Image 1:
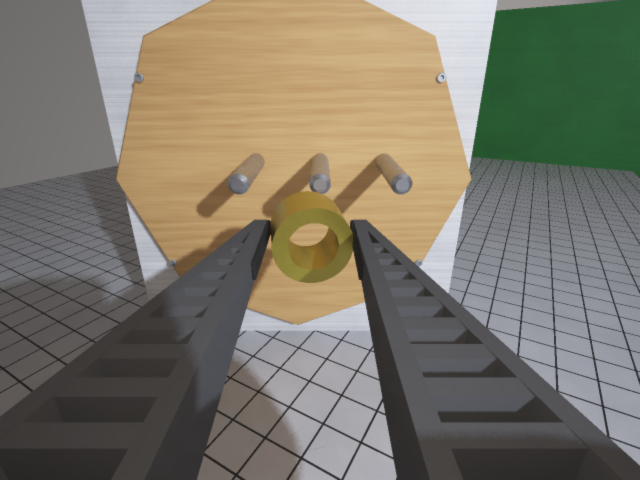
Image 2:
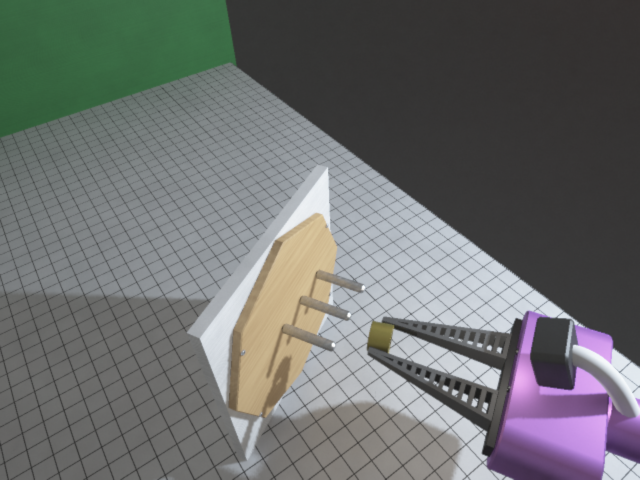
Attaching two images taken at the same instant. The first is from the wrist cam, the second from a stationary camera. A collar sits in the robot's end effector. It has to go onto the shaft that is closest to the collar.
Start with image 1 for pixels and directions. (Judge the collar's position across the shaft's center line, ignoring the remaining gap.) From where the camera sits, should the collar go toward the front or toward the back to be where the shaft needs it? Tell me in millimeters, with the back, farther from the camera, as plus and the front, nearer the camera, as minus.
-10 mm
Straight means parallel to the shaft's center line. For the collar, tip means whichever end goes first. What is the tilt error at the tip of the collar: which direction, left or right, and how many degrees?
Left, 9°
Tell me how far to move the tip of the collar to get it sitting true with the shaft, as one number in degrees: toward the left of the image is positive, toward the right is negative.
-9°
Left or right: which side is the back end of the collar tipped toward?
Right
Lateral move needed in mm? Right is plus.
4 mm
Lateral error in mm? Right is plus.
-4 mm
